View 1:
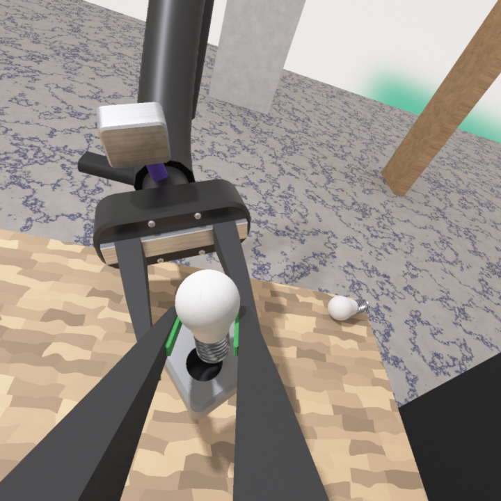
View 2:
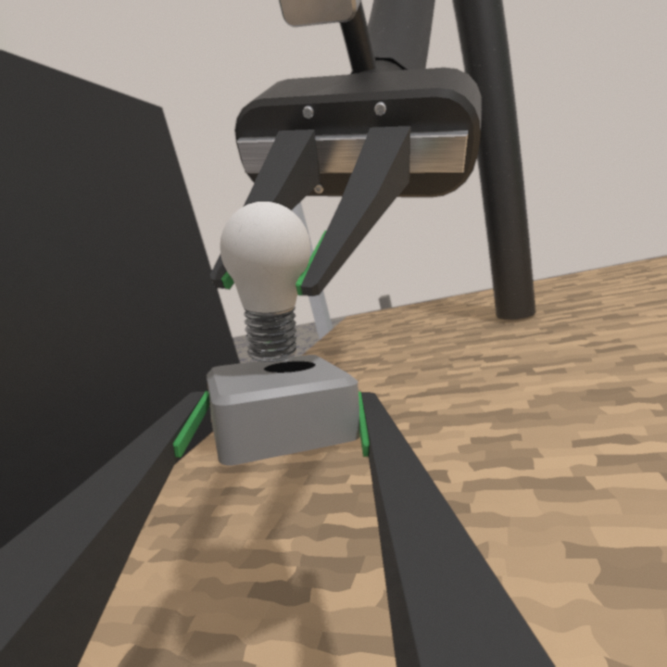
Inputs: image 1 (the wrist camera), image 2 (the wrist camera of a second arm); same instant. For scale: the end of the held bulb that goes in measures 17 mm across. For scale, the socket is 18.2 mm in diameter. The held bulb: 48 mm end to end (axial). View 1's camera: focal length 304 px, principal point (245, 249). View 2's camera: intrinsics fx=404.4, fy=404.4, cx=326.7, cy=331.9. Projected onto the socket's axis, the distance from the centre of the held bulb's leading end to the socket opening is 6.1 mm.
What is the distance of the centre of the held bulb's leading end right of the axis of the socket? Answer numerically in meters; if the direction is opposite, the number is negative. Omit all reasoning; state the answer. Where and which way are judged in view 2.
-0.0056
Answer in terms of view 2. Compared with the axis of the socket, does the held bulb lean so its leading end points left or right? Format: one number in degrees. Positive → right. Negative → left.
-1
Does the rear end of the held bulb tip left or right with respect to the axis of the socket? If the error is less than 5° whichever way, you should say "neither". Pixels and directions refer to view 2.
neither
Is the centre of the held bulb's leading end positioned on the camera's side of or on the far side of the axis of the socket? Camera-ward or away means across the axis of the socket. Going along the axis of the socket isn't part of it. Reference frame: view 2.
camera's side
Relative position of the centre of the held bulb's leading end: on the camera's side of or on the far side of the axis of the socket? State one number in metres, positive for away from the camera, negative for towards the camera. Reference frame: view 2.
-0.0028
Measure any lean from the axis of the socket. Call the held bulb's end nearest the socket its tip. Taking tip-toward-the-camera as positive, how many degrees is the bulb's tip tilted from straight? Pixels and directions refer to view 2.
-14 degrees
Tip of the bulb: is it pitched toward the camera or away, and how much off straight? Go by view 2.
Away, 14°
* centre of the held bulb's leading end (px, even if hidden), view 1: (213, 348)
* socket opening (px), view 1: (204, 362)
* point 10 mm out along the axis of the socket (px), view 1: (204, 355)
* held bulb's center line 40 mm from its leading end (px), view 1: (207, 293)
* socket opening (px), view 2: (289, 366)
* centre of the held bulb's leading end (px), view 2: (272, 352)
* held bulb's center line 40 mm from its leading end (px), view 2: (264, 230)
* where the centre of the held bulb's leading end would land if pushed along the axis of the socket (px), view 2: (273, 369)
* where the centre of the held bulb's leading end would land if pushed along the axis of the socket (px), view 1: (212, 353)
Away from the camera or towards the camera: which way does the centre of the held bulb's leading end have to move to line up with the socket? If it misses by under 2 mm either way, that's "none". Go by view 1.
towards
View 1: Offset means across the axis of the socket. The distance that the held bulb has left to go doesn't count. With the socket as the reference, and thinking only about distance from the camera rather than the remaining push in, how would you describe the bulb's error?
Further from the camera than the target
